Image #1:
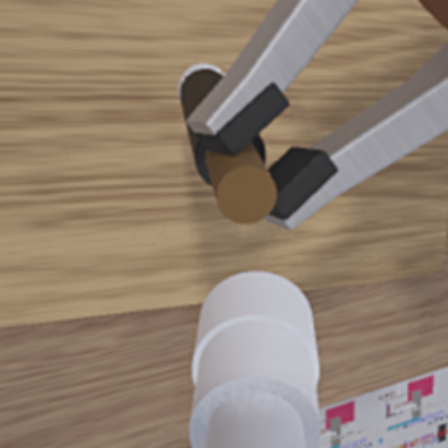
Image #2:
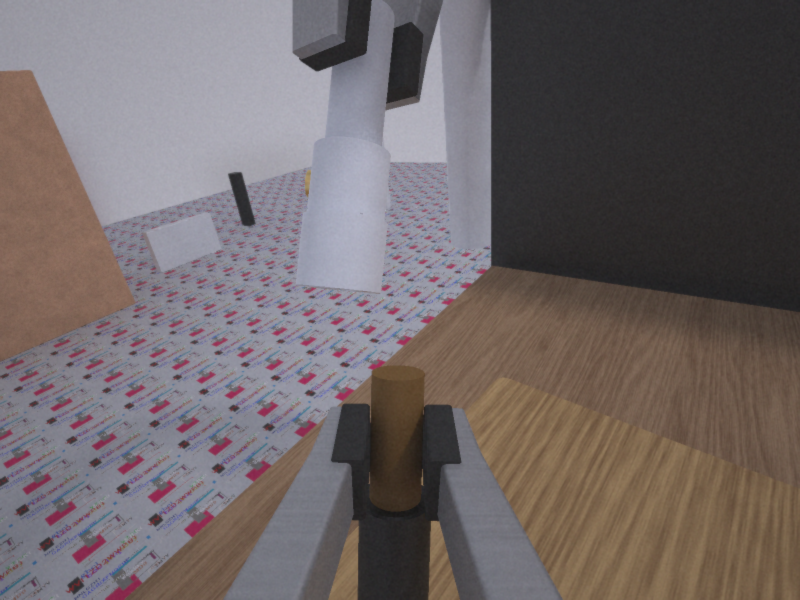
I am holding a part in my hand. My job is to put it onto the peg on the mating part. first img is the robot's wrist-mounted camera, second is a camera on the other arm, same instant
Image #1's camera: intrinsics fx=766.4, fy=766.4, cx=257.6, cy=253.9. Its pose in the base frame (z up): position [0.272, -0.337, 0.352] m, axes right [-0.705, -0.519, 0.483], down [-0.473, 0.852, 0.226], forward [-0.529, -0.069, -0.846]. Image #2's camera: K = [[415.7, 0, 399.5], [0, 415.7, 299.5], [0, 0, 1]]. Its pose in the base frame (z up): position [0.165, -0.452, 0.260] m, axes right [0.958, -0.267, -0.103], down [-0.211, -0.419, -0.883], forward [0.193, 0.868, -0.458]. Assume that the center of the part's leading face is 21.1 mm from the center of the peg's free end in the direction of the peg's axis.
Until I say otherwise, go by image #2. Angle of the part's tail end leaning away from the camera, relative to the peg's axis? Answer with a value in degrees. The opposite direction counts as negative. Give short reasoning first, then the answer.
If it were straight, the part would be seen about 85° from end-on
It's seen about 91° from end-on
Its tail end leans 91 - 85 = 6° farther from the camera, so its leading end points closer to the camera
Final answer: 6

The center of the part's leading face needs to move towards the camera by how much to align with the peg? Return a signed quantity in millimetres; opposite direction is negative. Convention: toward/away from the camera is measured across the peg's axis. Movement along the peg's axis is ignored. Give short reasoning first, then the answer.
Image #2: leading end at (338, 289), peg at (398, 372)
Image #1: leading end at (256, 322), peg at (246, 195)
Let g be the gap along the axis, d the offset away from image #2's camera, and s the offset to the right in image #2
s ≈ -17.4 mm
In image #2 it looks 24.4 mm out along the axis: 0.96 g + 0.28 d + 0.02 s = 24.4
In image #1 it looks -9.0 mm across the axis (right is positive): -0.94 d - 0.34 s = -9.0
Solving: g = 21.2 mm, d = 15.9 mm
Final answer: 15.9
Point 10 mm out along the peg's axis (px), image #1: (252, 209)
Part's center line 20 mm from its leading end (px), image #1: (255, 368)
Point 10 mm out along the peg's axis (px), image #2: (398, 336)
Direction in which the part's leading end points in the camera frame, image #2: [-0.10, 1.00, 0.00]
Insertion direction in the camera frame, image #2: [-0.02, 0.99, 0.11]
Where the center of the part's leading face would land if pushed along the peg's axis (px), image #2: (338, 357)
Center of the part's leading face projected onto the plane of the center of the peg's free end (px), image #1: (244, 284)

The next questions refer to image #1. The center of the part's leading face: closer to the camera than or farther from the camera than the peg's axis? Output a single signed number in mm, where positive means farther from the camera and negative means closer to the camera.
22.3

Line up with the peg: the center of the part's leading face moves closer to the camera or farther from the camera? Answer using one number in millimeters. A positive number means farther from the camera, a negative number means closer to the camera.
-22.3
